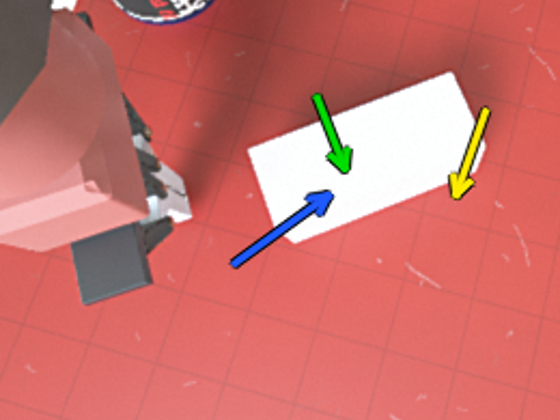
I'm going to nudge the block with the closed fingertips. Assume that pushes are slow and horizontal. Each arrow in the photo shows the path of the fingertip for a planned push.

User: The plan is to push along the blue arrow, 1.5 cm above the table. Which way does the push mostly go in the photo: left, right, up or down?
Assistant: right

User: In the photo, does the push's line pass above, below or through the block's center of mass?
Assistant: Through it

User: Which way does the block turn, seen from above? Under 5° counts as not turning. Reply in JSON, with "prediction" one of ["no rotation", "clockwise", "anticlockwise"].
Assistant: {"prediction": "no rotation"}
